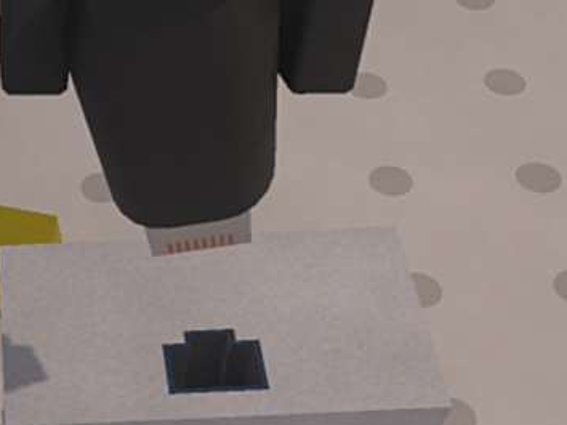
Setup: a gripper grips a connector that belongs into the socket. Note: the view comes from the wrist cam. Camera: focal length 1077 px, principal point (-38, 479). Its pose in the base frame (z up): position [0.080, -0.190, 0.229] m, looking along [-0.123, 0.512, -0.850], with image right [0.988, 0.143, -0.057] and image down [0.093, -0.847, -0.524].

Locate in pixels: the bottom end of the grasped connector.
(199, 224)

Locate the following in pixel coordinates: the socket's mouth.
(214, 366)

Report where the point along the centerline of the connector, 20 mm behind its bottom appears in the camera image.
(187, 152)

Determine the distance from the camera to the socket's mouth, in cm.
15.8 cm

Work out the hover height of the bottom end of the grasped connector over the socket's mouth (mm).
27.6

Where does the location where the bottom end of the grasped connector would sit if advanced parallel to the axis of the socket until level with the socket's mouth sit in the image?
(173, 365)

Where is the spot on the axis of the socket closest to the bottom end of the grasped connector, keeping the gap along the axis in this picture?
(247, 225)

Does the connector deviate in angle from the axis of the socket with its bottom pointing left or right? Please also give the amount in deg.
6.1° right

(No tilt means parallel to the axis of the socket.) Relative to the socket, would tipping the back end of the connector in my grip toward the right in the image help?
Yes

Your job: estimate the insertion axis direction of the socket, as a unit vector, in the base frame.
[0.00, 0.00, -1.00]

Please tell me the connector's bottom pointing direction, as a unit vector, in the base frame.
[0.16, 0.41, -0.90]

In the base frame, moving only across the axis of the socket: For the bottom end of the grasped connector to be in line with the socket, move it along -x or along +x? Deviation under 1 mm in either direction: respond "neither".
+x

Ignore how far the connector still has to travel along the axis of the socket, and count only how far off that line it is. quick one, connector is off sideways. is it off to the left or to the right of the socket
to the left

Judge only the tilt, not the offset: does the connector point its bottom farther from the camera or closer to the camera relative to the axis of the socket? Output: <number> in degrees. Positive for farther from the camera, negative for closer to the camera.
25.2

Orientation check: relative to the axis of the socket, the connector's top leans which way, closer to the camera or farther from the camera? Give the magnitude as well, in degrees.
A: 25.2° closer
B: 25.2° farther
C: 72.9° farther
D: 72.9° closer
A
